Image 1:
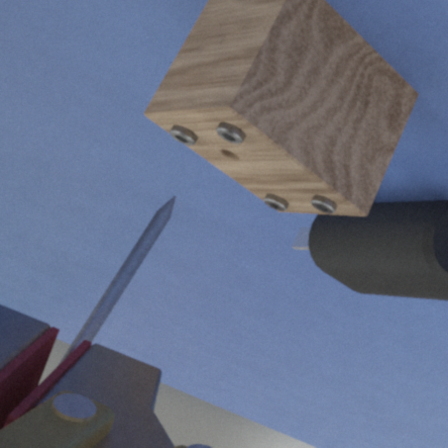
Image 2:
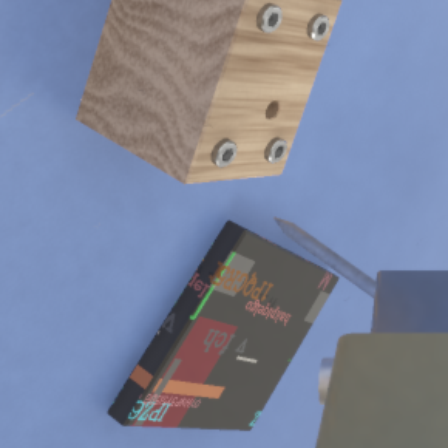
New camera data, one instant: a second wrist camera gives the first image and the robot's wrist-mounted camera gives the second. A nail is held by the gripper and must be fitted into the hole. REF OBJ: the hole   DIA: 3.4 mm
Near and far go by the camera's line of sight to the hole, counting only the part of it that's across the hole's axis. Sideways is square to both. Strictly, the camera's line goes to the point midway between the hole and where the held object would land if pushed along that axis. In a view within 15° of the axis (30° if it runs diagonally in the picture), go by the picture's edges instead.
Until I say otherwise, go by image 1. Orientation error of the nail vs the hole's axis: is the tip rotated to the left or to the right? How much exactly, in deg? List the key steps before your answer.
Tip at (175, 196)
20 mm back along its center line: (98, 316)
If it were straight, that would be at (108, 322)
The difference has a component of 11.1 px to the left
At about 7.57 px/mm, that's 11.1 / 7.57 = 1.5 mm
Its tail end leans asin(1.5 / 20) = 4° that way, so its tip points to the right
Final answer: Right, 4°

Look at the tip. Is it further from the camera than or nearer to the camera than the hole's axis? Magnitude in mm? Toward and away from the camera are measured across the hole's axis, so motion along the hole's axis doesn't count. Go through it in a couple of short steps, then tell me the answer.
Image 1: tip at (175, 196), hole at (229, 154)
Image 2: tip at (274, 217), hole at (273, 110)
Let g be the gap along the axis, d the offset away from image 1's camera, and s the offset to the right in image 1
s ≈ -4.4 mm
In image 1 it looks 8.9 mm out along the axis: 0.95 g + 0.32 d = 8.9
In image 2 it looks 14.3 mm across the axis (down is positive): -0.72 d - 0.7 s = 14.3
Solving: g = 14.6 mm, d = -15.6 mm
Final answer: Nearer, 15.6 mm

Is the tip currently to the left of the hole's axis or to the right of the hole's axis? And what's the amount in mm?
Left, 4.4 mm

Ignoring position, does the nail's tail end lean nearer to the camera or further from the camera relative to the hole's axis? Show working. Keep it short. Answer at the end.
If it were straight, the nail would be seen about 75° from end-on
It's seen about 73° from end-on
Its tail end leans 75 - 73 = 2° nearer to the camera, so its tip points further from the camera
Final answer: Nearer
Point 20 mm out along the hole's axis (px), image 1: (175, 259)
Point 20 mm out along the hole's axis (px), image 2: (367, 158)
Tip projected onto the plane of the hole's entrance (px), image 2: (205, 177)
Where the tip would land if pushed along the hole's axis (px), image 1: (219, 113)
